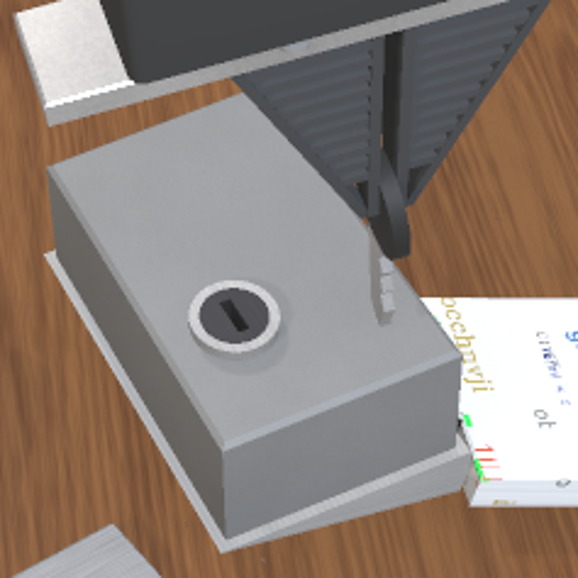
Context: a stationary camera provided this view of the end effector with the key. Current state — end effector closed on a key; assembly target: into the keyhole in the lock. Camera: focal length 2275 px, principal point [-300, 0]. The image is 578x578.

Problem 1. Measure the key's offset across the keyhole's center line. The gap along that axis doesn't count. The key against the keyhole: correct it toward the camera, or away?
away

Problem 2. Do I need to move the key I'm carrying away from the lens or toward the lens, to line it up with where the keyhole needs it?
I need to move it away from the lens.

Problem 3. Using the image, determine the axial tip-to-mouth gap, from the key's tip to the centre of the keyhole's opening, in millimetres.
6.4 mm

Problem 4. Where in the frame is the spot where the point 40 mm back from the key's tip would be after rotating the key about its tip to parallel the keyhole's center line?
[389, 189]

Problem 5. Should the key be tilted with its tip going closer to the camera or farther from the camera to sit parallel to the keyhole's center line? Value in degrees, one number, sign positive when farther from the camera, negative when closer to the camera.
-5.3

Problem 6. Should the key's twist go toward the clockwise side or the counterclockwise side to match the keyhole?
counterclockwise

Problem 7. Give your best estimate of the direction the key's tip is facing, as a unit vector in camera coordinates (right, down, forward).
[0.23, 0.63, 0.74]

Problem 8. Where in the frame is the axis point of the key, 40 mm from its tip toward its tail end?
[380, 205]

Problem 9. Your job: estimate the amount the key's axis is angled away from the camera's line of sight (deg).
31.6 deg

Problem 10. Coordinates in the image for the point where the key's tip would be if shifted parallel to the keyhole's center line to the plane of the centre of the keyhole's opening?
[382, 339]

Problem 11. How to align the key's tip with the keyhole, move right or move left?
Left

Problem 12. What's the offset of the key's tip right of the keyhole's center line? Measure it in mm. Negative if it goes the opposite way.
28.8

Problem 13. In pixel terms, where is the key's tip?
[383, 320]

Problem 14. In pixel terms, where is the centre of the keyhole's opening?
[234, 315]

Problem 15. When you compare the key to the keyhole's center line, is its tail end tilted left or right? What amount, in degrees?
Left, 2.2 deg

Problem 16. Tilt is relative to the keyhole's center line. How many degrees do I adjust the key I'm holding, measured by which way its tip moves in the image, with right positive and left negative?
-2.2°
